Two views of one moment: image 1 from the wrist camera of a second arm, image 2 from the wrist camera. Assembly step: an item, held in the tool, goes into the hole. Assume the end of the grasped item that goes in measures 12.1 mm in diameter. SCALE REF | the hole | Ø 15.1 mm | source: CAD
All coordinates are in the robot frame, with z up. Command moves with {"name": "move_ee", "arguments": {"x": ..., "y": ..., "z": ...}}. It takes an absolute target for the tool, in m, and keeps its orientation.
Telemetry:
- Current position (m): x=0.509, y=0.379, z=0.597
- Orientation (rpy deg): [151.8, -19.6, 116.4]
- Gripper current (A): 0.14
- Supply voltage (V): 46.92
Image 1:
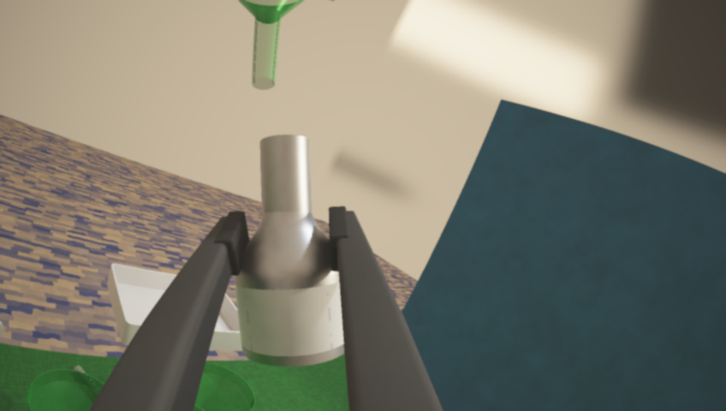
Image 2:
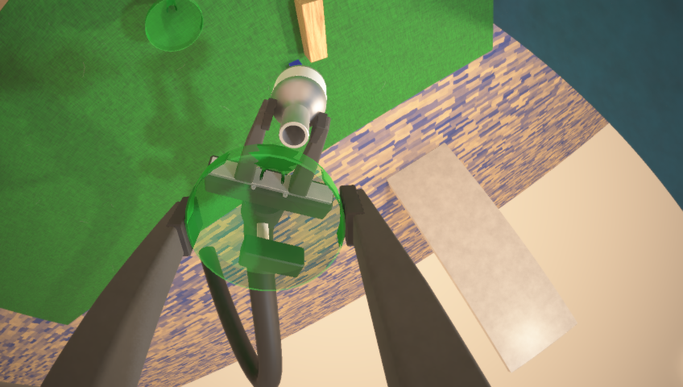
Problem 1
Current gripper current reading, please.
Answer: 0.14 A
